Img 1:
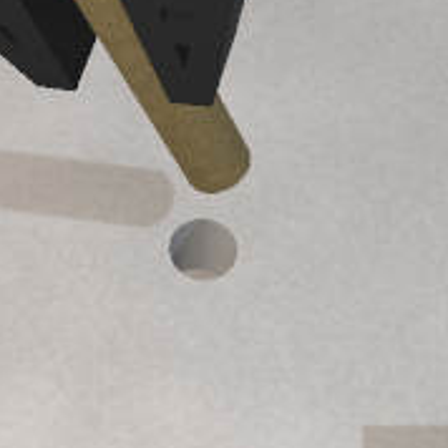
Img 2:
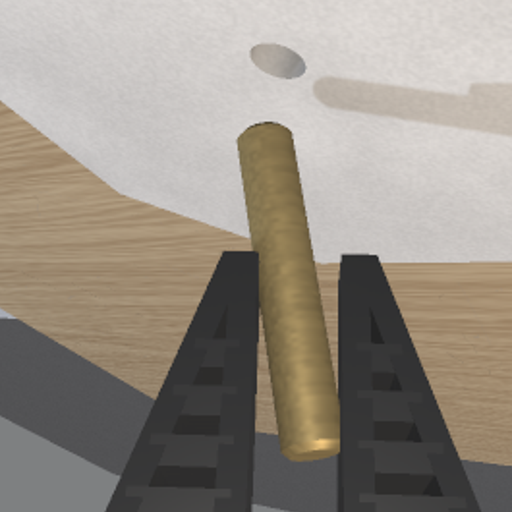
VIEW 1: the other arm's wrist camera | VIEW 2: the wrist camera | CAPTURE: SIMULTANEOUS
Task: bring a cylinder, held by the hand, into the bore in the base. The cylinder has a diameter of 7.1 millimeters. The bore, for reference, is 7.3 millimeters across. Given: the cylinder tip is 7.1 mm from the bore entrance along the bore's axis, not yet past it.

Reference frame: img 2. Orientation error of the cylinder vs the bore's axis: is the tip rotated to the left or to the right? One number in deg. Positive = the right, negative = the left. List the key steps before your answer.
Tip at [263, 133]
30 mm back along its center line: [300, 363]
If it were straight, that would be at [185, 354]
The difference has a component of 111.0 px to the right
At about 8.91 px/mm, that's 111.0 / 8.91 = 12.5 mm
Its tail end leans asin(12.5 / 30) = 25° that way, so its tip points to the left
Answer: -25
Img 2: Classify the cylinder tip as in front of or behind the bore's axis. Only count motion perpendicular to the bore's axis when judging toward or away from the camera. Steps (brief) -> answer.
Img 2: tip at [263, 133], bore at [277, 61]
Img 1: tip at [221, 169], bore at [203, 249]
Let g be the gap along the axis, d the offset away from img 2's camera, and s the offset to the right in img 2
s ≈ 1.4 mm
In img 2 it looks 9.1 mm out along the axis: 0.84 g + 0.54 d = 9.1
In img 1 it looks 8.5 mm out along the axis: 0.44 g + 0.84 d + 0.3 s = 8.5
Solving: g = 7.0 mm, d = 5.9 mm
Answer: Behind
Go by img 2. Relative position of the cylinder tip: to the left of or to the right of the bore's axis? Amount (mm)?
1.4 mm right
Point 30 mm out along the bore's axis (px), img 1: [224, 97]
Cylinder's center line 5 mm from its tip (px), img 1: [204, 141]
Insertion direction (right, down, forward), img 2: [0.29, -0.83, 0.47]
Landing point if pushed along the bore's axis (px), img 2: [279, 87]
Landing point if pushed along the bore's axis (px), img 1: [216, 201]
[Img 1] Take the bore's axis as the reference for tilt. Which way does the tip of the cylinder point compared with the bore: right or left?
Right
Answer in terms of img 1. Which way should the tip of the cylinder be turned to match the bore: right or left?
Left
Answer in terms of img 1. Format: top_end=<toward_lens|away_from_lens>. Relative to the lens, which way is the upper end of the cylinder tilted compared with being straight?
top_end=away_from_lens
